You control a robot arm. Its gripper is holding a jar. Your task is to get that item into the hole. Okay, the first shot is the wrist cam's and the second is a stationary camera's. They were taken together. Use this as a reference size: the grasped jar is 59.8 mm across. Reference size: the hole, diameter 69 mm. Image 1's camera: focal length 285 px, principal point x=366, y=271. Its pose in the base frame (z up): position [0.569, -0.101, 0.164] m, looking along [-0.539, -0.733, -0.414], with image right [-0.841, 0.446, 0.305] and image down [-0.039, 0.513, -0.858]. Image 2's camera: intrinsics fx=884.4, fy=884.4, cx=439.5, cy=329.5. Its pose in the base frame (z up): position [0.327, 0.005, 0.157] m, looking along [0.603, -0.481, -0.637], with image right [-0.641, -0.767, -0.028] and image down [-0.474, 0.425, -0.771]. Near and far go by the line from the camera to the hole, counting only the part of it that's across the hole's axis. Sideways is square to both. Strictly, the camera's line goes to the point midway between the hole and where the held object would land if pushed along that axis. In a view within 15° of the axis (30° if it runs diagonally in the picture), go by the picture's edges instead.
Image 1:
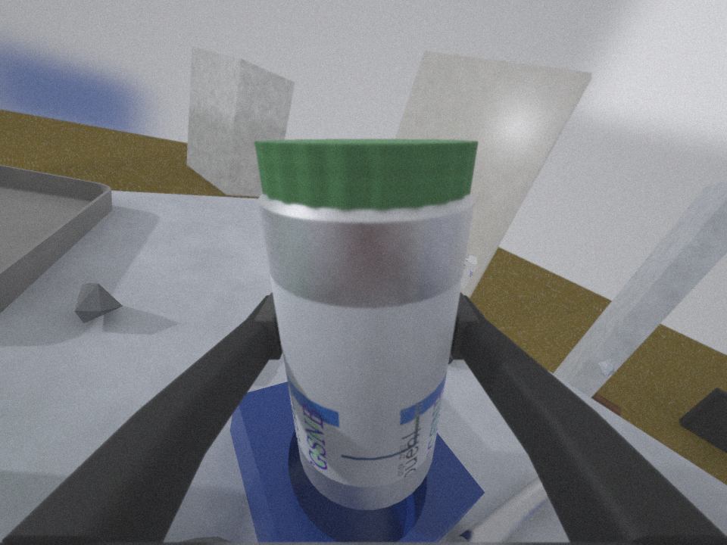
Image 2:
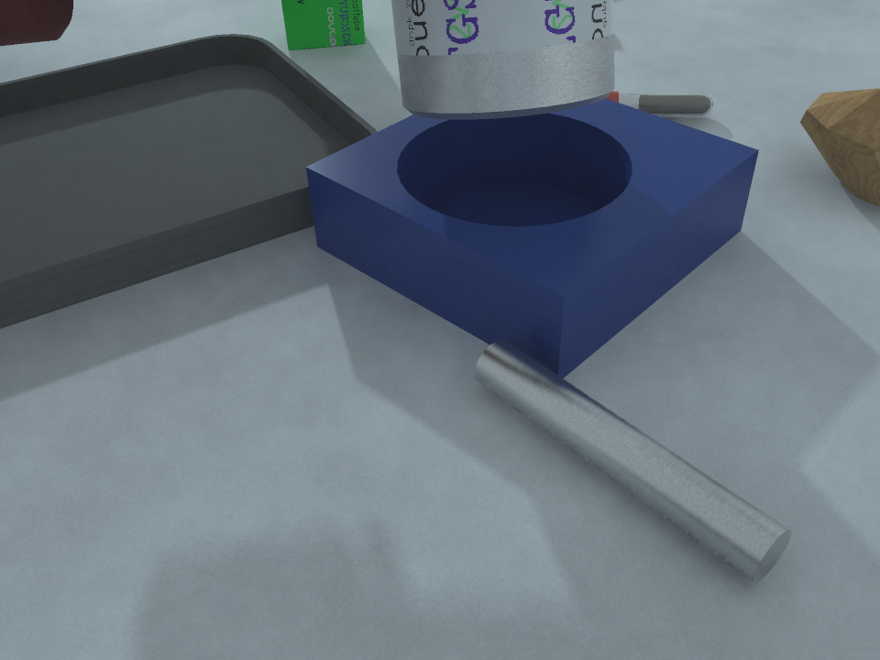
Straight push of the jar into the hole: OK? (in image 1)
Not yet. Tilt the jar's rear end 16° right and 8° away from the camera, pivoting on its lower end. Then slide it straight in.
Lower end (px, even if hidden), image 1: x=366, y=434
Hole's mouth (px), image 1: x=360, y=456
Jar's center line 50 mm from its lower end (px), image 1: x=366, y=348
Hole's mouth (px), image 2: x=513, y=162
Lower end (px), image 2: x=507, y=101
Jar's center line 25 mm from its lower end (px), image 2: x=502, y=8
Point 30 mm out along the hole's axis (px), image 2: x=516, y=64
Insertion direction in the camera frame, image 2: [0.03, 0.77, 0.64]
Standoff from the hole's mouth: 18.1 mm
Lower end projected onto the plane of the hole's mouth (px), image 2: x=506, y=159
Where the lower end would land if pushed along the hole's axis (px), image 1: x=354, y=457
